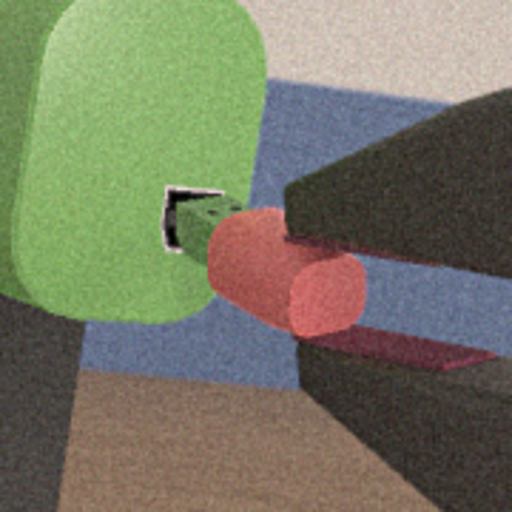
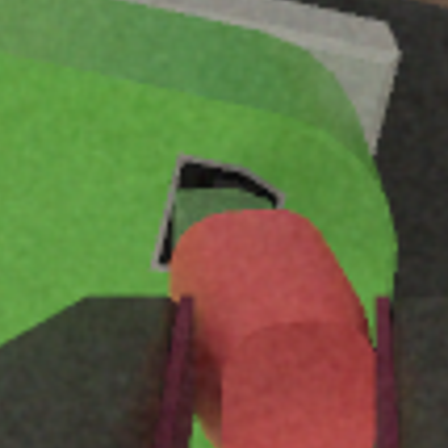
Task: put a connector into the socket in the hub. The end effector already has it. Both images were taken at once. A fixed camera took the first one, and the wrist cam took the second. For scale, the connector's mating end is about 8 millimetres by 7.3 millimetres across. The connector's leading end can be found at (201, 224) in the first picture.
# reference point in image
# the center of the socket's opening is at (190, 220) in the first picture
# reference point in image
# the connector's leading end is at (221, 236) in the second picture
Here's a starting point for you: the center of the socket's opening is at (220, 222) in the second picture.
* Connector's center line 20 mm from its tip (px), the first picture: (280, 270)
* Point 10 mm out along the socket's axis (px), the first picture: (230, 233)
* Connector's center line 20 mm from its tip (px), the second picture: (268, 338)
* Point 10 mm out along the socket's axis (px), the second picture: (225, 266)
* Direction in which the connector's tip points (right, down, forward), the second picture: [-0.21, -0.27, 0.94]
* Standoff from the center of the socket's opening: 2.8 mm
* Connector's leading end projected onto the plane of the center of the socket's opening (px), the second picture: (219, 224)
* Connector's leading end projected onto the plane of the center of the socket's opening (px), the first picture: (189, 220)

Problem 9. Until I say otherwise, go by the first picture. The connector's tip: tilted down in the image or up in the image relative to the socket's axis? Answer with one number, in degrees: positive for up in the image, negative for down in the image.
7

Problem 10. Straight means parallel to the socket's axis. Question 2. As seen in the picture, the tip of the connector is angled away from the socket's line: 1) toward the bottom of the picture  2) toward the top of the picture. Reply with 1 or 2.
2

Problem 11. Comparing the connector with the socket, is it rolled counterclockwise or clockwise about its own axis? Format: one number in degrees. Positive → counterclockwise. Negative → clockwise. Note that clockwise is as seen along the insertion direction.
14

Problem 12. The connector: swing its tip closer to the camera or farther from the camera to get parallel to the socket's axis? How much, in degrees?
1 degree farther

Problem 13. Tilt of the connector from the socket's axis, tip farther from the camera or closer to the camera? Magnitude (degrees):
1 degree closer

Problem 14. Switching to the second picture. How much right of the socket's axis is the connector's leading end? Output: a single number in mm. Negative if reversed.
0.0
